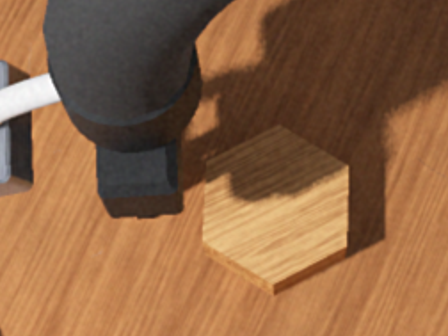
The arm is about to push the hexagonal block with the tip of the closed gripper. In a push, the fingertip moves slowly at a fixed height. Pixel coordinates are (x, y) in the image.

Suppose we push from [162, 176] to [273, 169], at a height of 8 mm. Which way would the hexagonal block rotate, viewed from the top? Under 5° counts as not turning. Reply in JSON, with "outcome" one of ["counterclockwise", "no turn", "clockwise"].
{"outcome": "clockwise"}
